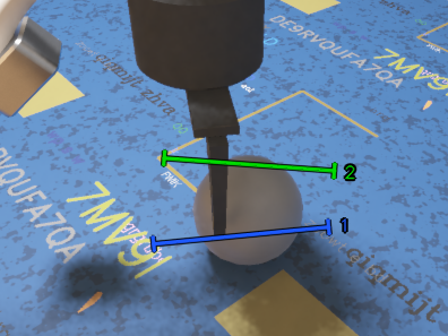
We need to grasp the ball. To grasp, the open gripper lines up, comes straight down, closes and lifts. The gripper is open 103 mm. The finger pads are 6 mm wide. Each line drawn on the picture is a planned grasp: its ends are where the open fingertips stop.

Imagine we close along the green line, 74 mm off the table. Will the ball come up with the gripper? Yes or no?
No
